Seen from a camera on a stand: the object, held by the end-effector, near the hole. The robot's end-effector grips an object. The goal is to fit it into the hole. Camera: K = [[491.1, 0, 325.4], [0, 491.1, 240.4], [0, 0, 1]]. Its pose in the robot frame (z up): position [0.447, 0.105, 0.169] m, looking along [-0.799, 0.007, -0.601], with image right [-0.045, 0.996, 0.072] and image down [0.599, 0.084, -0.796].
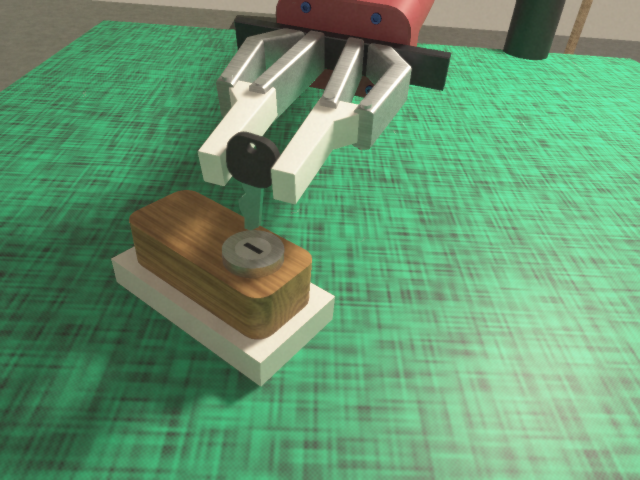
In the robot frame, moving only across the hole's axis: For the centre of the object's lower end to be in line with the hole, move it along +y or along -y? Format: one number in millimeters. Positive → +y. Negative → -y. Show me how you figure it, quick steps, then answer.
Move right ≈ 1.5 mm, along [-0.18, 0.98, 0.00]
Move to the far side ≈ 1.5 mm, along [-0.98, -0.18, 0.00]
y: 1.5 × 0.98 + 1.5 × -0.18 = 1.2 mm
Answer: 1.2

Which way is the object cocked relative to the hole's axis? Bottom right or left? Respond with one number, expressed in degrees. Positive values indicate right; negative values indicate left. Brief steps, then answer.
Bottom at (249, 227)
30 mm back along its center line: (252, 162)
If it were straight, that would be at (247, 159)
The difference has a component of 5.3 px right
At about 2.84 px/mm, that's 5.3 / 2.84 = 1.9 mm
Its tail end leans asin(1.9 / 30) = 4° that way, so its bottom points left
Answer: -4

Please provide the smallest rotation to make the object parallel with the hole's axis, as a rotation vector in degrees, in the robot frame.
[4, -3, 0]

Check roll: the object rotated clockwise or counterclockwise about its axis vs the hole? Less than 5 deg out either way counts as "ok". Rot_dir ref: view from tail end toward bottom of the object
Counterclockwise

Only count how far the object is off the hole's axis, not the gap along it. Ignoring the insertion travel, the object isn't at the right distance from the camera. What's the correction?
Move it farther from the camera.

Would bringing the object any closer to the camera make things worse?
Yes

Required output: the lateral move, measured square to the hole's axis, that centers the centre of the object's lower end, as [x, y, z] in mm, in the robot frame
[-1.7, 1.2, 0.0]

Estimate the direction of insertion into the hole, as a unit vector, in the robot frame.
[0.00, 0.00, -1.00]

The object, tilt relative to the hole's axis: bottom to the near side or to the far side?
Far side

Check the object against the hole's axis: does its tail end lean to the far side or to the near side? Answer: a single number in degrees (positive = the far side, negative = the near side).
-4

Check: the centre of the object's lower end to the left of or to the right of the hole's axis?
Left

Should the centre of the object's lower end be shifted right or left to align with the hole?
Right

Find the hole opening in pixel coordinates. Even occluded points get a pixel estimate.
(253, 248)

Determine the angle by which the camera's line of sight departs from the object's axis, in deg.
51 deg

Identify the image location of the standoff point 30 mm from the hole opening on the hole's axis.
(251, 185)

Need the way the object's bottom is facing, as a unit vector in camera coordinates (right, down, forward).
[-0.14, 0.75, 0.64]

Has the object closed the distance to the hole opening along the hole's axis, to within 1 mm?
No

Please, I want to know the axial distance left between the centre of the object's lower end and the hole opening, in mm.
11.5 mm

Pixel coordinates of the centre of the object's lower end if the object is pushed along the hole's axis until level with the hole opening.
(249, 250)

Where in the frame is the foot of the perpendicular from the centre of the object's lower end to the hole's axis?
(252, 225)
